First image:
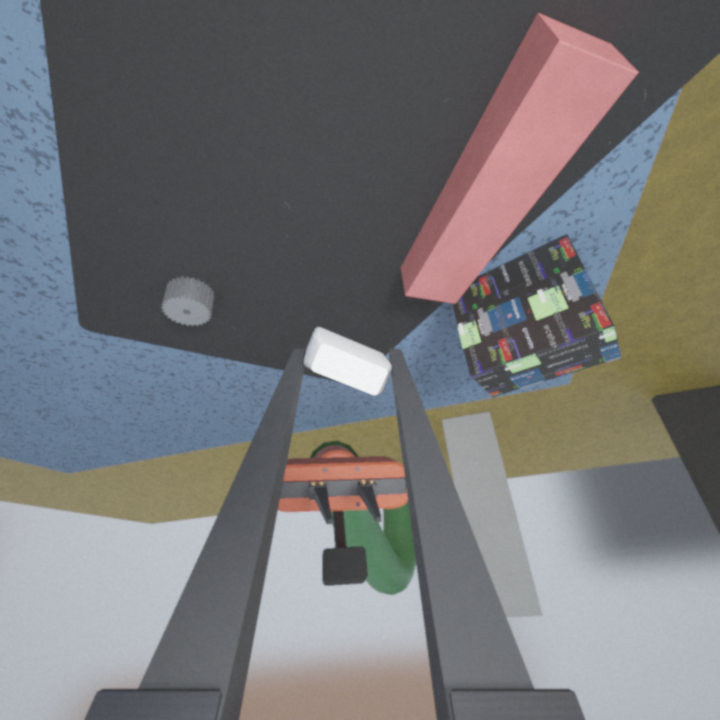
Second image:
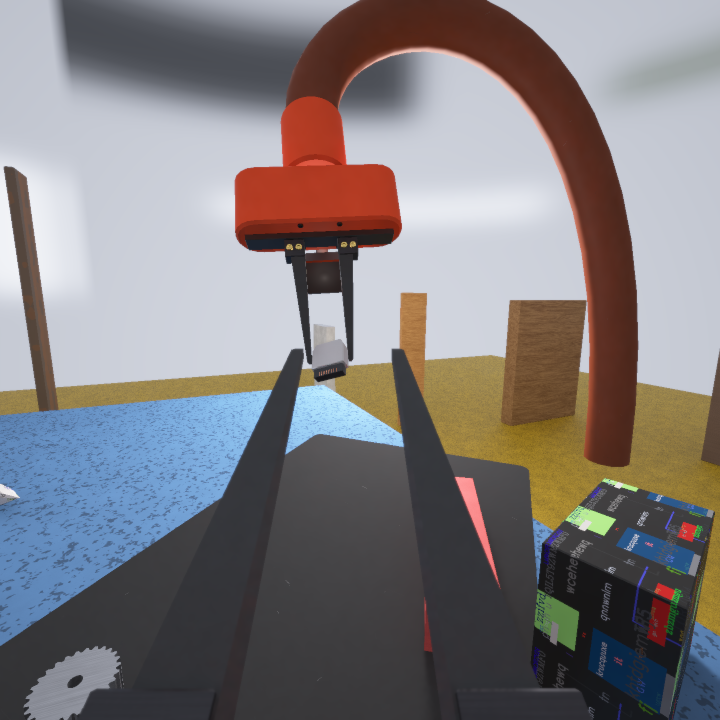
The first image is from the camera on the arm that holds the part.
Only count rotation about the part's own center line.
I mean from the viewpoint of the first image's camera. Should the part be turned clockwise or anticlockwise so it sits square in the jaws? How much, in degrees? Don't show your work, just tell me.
anticlockwise, 24°
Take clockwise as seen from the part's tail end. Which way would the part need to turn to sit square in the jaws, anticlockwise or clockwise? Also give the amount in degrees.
anticlockwise, 24°
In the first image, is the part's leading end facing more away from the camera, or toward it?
away
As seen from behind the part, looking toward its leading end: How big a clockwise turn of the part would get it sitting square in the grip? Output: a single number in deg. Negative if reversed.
-24
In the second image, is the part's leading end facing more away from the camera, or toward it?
toward
